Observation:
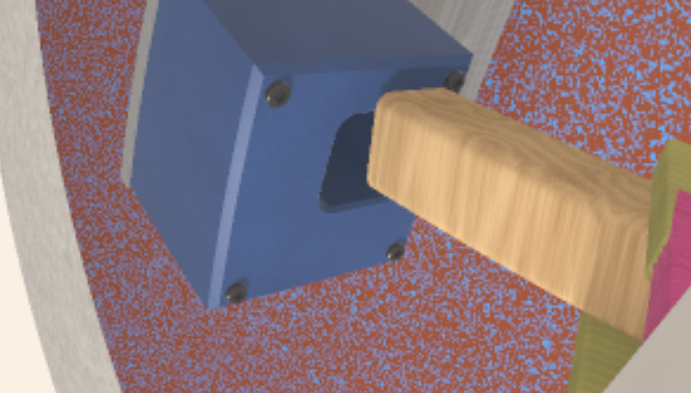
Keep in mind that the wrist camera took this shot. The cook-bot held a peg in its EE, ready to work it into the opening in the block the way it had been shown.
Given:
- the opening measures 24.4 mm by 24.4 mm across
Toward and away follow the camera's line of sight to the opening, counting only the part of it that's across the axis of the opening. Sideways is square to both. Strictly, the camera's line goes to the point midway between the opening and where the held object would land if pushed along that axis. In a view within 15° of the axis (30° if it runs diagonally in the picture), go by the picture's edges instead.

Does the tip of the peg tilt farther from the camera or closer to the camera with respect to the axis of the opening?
farther

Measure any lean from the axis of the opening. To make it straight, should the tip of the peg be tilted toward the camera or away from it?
The tip should be tilted 9° toward the camera.

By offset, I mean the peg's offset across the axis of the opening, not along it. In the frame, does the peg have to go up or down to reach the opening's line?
It has to go down in the frame.

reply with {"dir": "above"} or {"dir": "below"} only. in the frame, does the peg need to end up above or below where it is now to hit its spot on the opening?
{"dir": "below"}

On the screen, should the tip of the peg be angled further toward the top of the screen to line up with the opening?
Yes

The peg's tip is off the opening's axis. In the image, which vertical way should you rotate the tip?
Up
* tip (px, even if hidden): (408, 136)
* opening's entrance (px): (374, 159)
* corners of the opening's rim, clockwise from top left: (344, 117), (430, 108), (400, 195), (317, 212)
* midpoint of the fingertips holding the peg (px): (665, 252)
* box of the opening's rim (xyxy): [317, 108, 430, 212]
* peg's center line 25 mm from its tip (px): (487, 178)
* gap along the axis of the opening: 4 mm
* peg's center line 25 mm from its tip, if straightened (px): (480, 204)
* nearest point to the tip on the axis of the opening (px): (383, 169)
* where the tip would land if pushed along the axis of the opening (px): (398, 127)
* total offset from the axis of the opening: 9 mm
